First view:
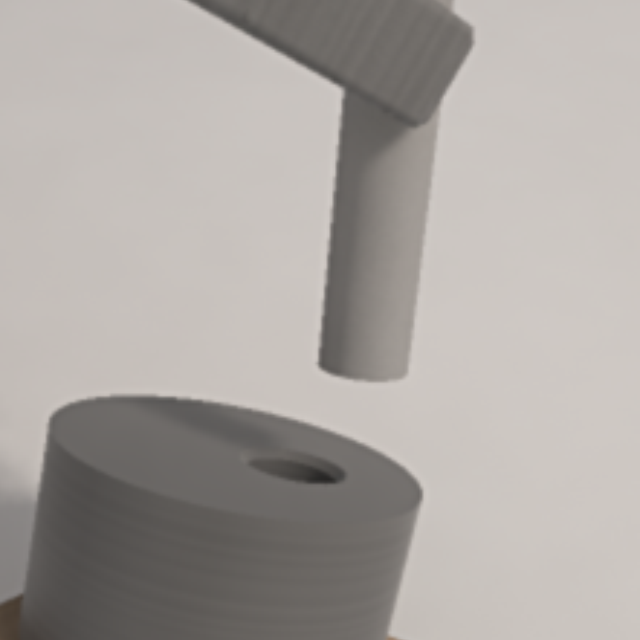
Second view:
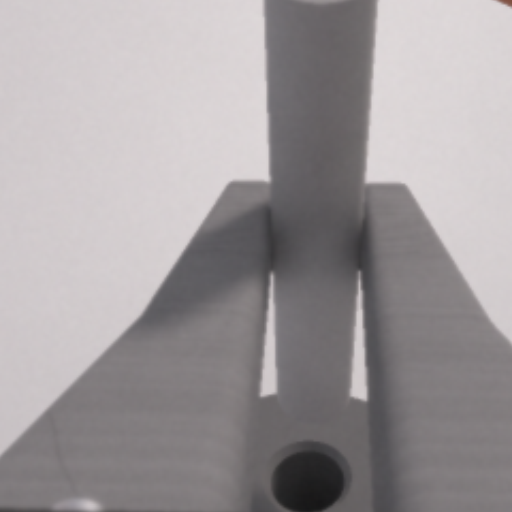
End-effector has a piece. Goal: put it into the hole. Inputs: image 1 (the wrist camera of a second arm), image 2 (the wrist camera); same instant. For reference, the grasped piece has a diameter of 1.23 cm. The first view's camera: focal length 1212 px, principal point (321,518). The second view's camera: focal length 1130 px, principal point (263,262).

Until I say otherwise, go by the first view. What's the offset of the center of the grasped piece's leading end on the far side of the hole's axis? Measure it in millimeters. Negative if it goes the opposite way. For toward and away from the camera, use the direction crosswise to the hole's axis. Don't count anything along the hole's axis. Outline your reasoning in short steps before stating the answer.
The first view: tip at (362,368), hole at (293,465)
The second view: tip at (313,391), hole at (306,477)
Let g be the gap along the axis, d the offset away from the first view's camera, and s the offset to the right in the first view
s ≈ 6.5 mm
In the first view it looks 14.8 mm out along the axis: 0.96 g + 0.27 d - 0.01 s = 14.8
In the second view it looks 2.8 mm across the axis (right is positive): -0.98 d + 0.2 s = 2.8
Solving: g = 15.9 mm, d = -1.5 mm
Final answer: -1.5

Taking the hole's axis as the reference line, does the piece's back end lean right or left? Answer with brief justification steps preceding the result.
Tip at (362,368)
30 mm back along its center line: (387,139)
If it were straight, that would be at (414,142)
The difference has a component of 27.2 px left
At about 7.85 px/mm, that's 27.2 / 7.85 = 3.5 mm
Its back end leans asin(3.5 / 30) = 7° that way, so its tip points right
Final answer: left

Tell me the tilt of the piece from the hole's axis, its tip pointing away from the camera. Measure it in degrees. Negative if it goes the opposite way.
5

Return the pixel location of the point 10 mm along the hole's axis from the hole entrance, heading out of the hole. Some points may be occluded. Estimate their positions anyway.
(308,397)

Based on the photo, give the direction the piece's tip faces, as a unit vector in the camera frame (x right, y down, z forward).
[-0.09, 0.92, 0.39]

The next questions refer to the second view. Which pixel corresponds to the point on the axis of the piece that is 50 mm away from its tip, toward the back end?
(317,194)

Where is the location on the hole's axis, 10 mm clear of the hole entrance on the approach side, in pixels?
(303,443)

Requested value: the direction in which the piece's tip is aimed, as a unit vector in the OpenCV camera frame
[0.03, 0.60, 0.80]

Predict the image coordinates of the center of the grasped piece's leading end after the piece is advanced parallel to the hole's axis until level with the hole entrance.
(319,447)

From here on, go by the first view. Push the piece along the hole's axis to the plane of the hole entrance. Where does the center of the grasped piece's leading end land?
(337,477)
